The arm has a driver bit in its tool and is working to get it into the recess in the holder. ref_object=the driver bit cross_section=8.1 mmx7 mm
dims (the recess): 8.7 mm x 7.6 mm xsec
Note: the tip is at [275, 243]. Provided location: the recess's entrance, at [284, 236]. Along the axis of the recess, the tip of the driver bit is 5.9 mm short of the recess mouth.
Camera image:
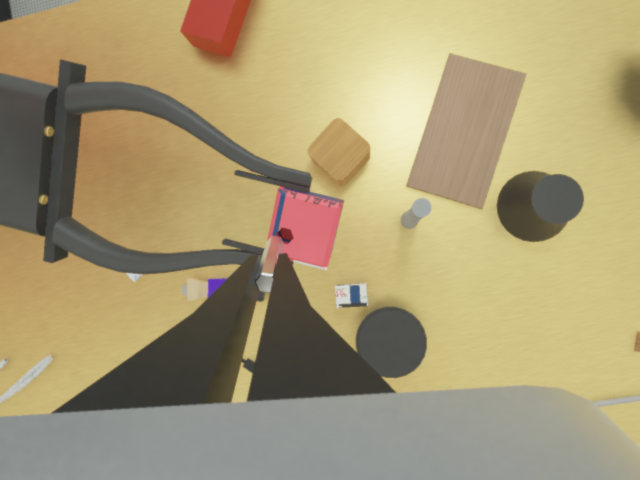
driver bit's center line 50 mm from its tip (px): [266, 279]
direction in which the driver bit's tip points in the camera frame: [-0.03, -0.26, 0.97]
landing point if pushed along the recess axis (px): [278, 240]
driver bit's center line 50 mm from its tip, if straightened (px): [246, 275]

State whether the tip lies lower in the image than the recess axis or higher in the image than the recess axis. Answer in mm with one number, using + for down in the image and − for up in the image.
2.2

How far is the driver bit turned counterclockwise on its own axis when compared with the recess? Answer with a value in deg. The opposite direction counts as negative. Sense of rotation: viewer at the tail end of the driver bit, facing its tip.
2.8

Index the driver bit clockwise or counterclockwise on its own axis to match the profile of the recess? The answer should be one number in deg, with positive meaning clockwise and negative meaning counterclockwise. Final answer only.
2.8

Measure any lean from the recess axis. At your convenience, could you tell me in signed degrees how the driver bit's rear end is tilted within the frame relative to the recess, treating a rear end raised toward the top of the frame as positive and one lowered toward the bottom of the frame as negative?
-1.9°

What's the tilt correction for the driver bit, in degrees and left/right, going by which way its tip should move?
8.3° right

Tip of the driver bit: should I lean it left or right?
Right.
